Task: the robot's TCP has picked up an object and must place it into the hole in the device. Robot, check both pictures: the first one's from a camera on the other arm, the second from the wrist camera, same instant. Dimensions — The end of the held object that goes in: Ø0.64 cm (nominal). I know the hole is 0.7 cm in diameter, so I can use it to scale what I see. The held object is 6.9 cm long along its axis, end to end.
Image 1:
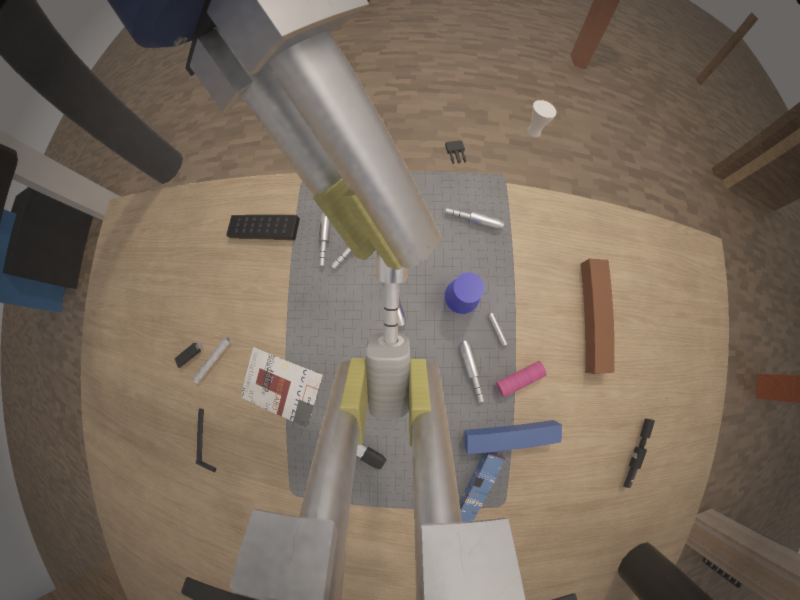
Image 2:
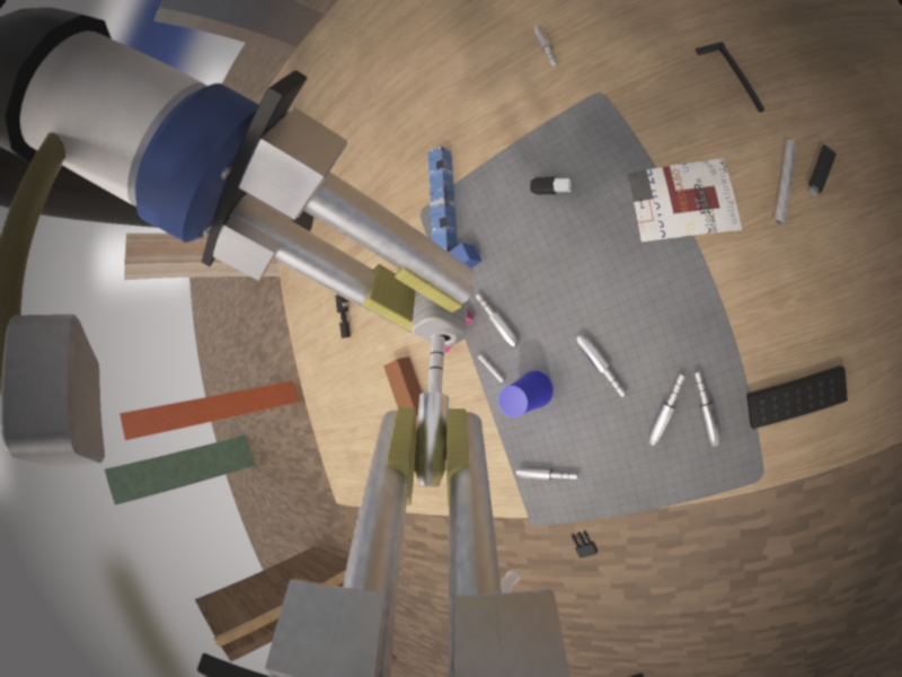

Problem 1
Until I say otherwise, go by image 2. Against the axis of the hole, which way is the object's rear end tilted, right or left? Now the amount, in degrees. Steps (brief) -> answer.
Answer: Leading end at (438, 337)
50 mm back along its center line: (431, 441)
If it were straight, that would be at (434, 441)
The difference has a component of 2.5 px left
At about 2.39 px/mm, that's 2.5 / 2.39 = 1.0 mm
Its rear end leans asin(1.0 / 50) = 1° that way, so its leading end points right
So: 1 degree left
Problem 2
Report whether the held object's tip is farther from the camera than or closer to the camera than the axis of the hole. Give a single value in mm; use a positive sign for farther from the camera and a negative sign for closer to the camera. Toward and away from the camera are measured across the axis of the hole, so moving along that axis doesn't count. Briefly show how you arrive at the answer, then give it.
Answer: Image 2: leading end at (438, 337), hole at (443, 338)
Image 1: leading end at (390, 341), hole at (391, 340)
Let g be the gap along the axis, d the offset away from image 2's camera, and s the offset to the right in image 2
s ≈ -2.6 mm
In image 2 it looks -0.2 mm out along the axis: 0.86 g + 0.5 d = -0.2
In image 1 it looks -0.3 mm across the axis (right is positive): 0.78 d - 0.63 s = -0.3
Solving: g = 1.2 mm, d = -2.5 mm
So: -2.5
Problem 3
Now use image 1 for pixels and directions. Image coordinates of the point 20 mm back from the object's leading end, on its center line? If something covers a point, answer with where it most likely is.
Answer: (391, 300)
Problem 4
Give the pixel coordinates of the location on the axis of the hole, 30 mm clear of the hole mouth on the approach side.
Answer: (391, 278)
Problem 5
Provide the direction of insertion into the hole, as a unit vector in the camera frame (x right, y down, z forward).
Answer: [-0.01, 0.92, 0.38]
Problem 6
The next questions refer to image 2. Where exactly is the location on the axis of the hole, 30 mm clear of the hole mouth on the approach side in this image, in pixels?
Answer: (441, 396)
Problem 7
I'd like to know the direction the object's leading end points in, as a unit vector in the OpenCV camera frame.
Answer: [0.04, -0.88, 0.47]
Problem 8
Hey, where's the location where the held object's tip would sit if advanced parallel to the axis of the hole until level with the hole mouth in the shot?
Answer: (438, 335)
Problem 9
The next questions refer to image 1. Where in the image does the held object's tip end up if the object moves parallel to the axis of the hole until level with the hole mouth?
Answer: (390, 344)
